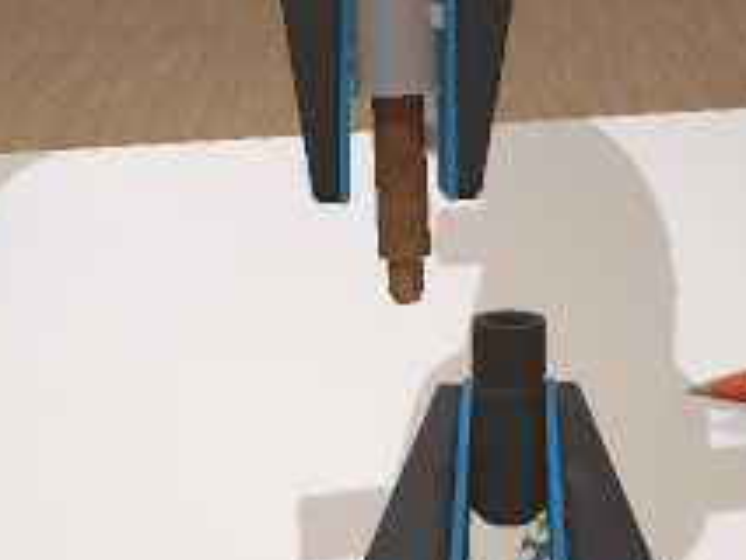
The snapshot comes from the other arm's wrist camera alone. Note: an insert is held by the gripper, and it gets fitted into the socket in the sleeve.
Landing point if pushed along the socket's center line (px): (407, 316)
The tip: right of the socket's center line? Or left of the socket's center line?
Left
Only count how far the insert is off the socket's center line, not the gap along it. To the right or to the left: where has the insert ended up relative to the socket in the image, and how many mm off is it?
To the left, 12.7 mm
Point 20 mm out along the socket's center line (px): (507, 159)
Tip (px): (407, 301)
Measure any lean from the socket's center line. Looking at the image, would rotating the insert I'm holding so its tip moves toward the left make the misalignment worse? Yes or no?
No
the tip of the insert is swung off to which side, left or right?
right
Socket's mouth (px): (507, 319)
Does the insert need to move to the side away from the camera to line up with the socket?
No
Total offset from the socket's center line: 13.0 mm
